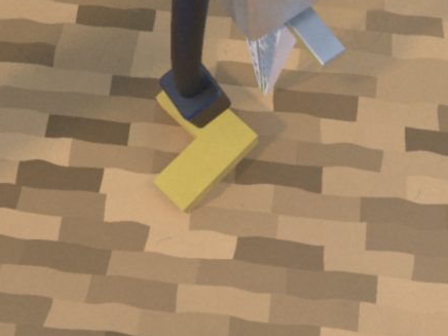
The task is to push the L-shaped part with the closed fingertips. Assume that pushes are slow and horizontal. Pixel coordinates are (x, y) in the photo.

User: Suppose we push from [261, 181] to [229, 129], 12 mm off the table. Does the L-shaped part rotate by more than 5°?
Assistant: Yes.
